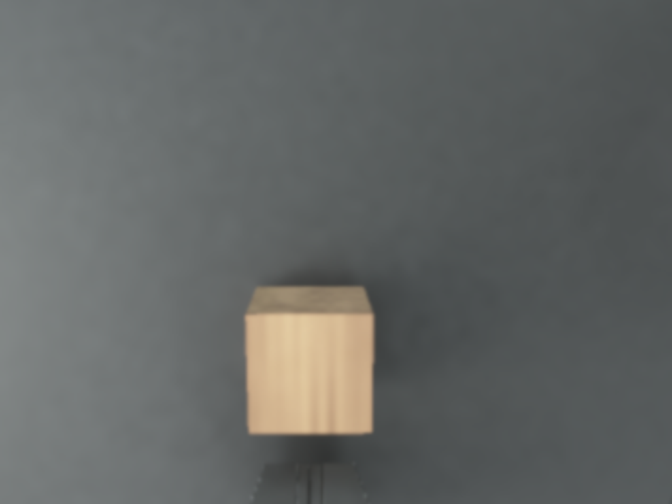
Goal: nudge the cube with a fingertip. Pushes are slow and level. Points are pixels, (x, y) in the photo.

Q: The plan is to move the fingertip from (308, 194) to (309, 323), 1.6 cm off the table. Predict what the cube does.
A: It slides along with almost no turn.
